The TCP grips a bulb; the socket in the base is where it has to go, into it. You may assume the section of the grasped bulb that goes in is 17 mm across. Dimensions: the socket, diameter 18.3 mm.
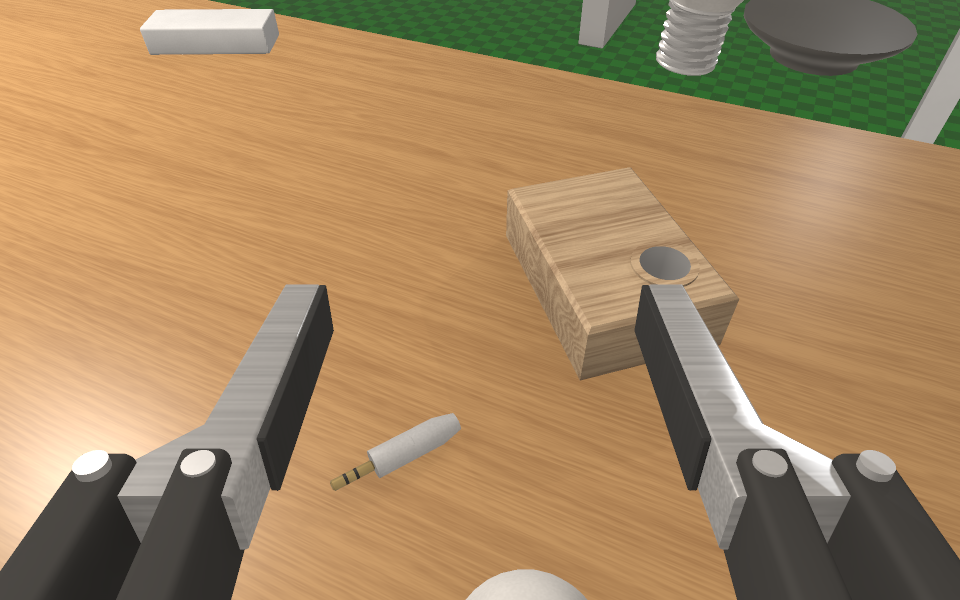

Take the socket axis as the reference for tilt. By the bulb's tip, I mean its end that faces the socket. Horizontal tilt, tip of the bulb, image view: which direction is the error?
Left
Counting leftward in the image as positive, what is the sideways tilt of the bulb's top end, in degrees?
-3°
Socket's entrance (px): [665, 262]
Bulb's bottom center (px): [684, 62]
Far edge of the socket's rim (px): [668, 247]
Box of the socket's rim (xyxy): [639, 246, 690, 280]
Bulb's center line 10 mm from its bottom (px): [695, 26]
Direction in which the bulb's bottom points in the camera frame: [-0.05, 0.70, 0.72]
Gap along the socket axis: 74.9 mm
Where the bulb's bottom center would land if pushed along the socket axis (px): [637, 262]
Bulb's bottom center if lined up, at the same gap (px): [720, 63]
